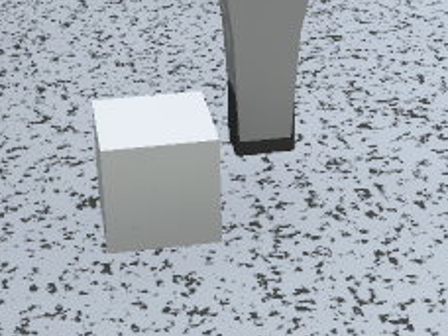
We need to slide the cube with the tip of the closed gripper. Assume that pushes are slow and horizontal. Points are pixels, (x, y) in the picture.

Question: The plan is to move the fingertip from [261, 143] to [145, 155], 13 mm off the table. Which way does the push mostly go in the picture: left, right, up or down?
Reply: left

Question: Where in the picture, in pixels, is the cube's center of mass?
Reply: [155, 170]

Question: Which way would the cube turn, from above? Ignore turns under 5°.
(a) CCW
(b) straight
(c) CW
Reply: a
